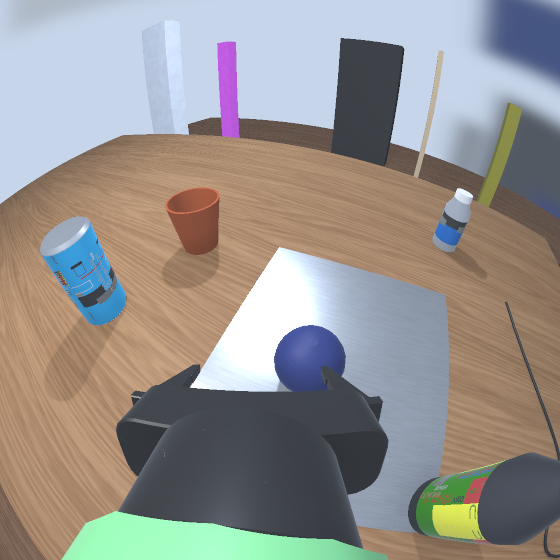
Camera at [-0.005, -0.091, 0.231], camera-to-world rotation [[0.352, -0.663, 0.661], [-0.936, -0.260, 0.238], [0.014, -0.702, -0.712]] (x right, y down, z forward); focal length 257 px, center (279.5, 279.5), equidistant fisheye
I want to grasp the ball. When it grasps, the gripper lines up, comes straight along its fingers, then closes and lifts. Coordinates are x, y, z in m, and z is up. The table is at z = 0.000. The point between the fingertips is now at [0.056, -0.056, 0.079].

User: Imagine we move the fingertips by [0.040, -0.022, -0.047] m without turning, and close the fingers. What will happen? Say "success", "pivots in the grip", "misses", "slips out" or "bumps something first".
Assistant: success

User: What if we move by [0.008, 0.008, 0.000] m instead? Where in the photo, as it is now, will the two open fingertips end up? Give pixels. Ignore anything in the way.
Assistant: [196, 353] and [312, 355]

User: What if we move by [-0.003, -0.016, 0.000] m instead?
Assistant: [219, 380] and [343, 380]
